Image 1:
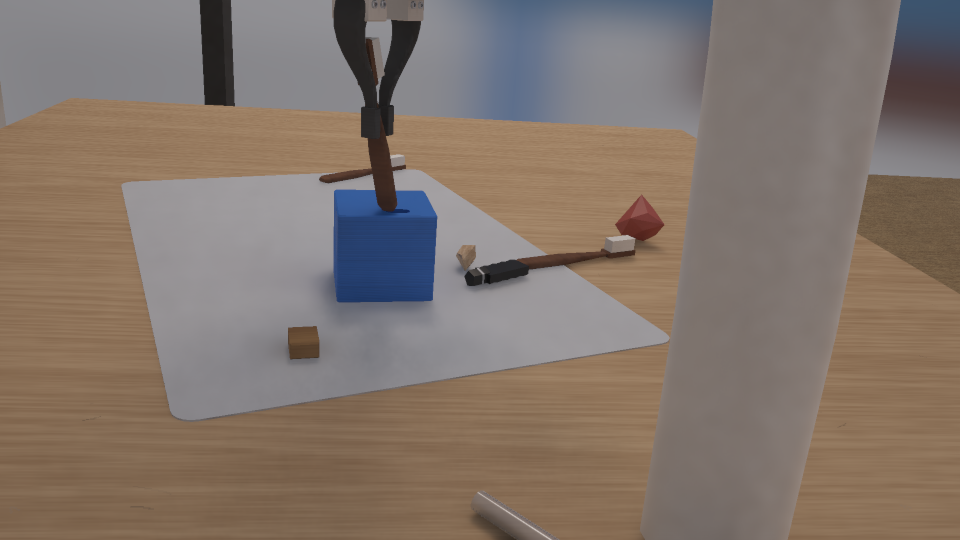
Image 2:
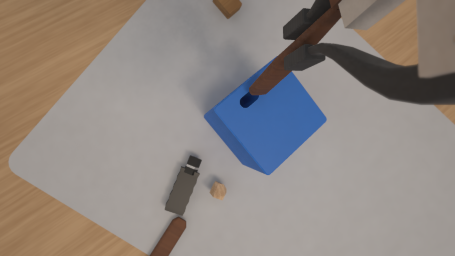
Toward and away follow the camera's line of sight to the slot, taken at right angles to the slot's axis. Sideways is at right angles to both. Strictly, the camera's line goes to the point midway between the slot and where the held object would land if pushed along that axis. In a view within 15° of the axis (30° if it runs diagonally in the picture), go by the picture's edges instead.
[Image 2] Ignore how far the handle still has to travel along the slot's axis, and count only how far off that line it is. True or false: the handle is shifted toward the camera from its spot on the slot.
False

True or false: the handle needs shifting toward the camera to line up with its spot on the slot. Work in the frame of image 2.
True

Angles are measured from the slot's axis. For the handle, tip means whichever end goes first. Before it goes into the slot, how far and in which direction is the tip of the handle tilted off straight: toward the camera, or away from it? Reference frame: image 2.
9° toward the camera

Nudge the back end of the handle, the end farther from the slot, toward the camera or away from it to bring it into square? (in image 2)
Toward the camera

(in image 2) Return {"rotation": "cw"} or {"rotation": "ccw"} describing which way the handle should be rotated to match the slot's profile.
{"rotation": "ccw"}

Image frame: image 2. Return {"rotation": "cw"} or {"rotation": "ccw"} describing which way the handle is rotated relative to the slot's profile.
{"rotation": "cw"}

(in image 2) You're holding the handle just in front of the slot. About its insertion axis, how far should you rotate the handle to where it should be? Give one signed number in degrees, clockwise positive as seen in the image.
-36°

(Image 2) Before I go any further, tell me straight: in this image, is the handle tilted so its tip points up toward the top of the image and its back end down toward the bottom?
No

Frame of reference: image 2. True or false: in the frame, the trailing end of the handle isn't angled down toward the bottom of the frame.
True

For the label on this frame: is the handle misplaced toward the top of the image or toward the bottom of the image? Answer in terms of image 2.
Top
